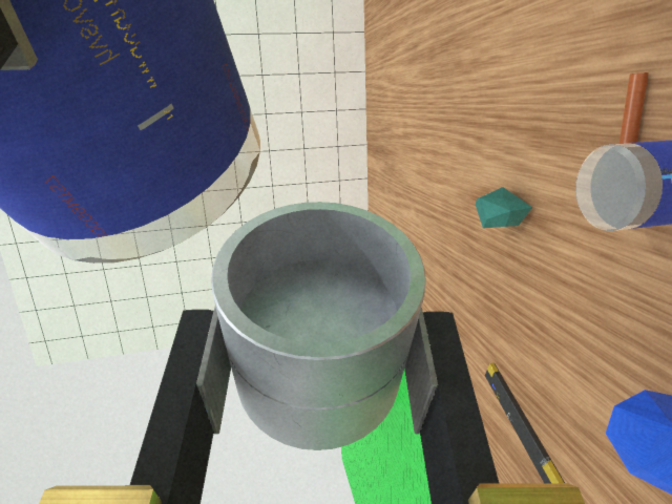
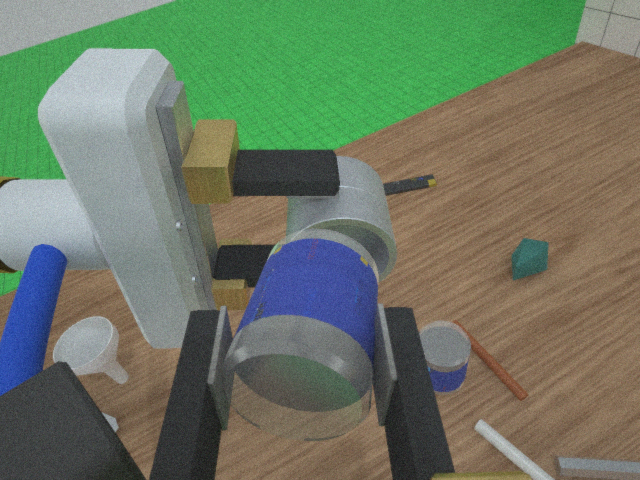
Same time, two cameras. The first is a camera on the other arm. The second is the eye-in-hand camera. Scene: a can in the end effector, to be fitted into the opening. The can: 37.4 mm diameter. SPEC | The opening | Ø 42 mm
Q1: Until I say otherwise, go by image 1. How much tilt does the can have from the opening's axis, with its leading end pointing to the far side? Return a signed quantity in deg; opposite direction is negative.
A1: 8
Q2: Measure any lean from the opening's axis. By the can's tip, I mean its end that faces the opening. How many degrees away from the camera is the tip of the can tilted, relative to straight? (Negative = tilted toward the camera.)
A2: 8°
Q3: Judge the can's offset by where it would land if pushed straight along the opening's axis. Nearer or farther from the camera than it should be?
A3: nearer
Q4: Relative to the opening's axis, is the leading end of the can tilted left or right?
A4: Right
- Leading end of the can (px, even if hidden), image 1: [151, 174]
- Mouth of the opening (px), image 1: [319, 266]
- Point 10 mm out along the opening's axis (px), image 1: [320, 234]
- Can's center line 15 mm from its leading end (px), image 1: [99, 94]
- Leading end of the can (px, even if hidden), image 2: [322, 272]
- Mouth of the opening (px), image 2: [340, 260]
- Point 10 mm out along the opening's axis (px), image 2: [342, 277]
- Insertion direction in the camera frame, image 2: [-0.02, -0.70, 0.71]
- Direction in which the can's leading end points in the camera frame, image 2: [0.16, -0.56, 0.81]
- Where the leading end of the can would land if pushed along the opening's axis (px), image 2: [320, 212]
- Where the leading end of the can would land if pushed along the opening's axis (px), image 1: [190, 297]
